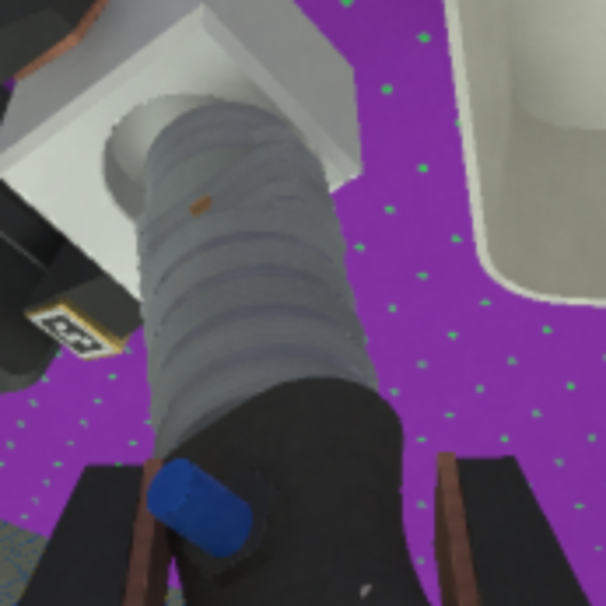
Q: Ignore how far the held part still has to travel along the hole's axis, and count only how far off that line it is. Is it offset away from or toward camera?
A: Toward

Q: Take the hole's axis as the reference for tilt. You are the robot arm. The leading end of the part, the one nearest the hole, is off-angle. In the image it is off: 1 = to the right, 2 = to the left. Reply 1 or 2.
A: 2

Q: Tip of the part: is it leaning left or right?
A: Left.

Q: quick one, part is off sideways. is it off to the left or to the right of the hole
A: to the right
